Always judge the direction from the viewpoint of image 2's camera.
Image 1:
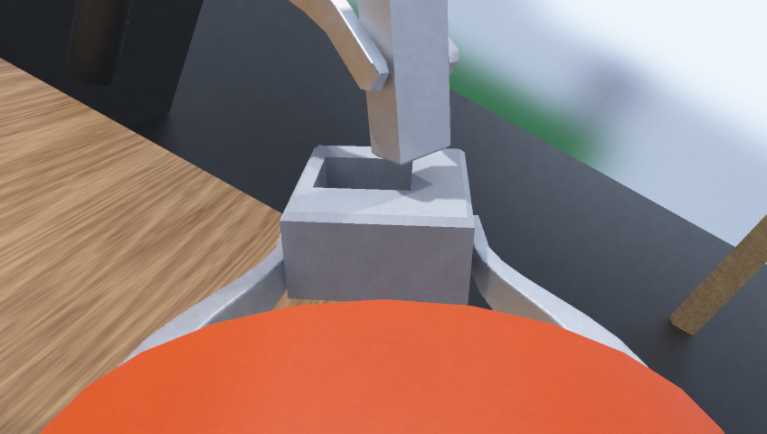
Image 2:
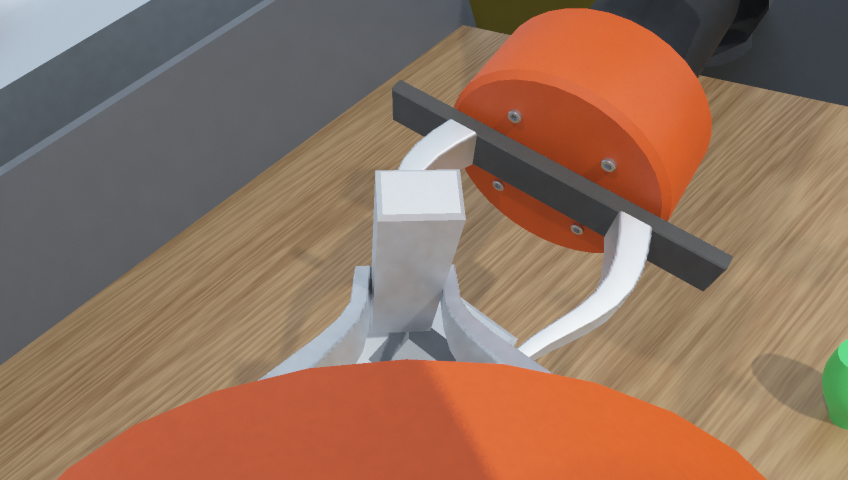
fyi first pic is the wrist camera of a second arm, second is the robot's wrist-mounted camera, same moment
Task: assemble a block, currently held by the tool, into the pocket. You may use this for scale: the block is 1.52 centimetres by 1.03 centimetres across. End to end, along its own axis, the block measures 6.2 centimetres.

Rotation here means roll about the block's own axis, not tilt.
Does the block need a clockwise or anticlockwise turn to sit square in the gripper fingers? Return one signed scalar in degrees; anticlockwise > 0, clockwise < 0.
-2.7
